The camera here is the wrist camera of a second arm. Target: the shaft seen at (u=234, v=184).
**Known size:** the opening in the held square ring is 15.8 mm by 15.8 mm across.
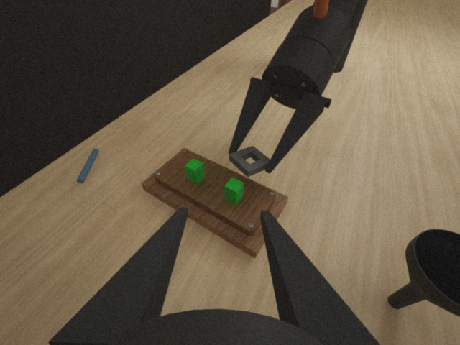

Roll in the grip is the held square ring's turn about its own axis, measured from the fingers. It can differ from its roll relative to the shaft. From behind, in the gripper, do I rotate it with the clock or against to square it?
against
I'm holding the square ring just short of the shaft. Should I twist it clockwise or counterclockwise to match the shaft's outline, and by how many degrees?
Counterclockwise, 22.1 degrees.
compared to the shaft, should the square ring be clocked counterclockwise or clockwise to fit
counterclockwise
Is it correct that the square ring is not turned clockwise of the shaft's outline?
No
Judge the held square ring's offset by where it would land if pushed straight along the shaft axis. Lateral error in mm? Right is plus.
15 mm
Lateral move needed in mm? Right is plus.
-15 mm
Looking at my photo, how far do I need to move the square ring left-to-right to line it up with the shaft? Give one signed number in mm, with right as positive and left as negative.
-15 mm
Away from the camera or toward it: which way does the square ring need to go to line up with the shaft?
toward
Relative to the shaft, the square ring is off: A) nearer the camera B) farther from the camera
B
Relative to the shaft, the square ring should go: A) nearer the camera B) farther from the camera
A
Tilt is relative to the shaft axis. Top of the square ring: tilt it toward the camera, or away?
Toward
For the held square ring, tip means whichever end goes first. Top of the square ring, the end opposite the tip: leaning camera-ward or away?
Away
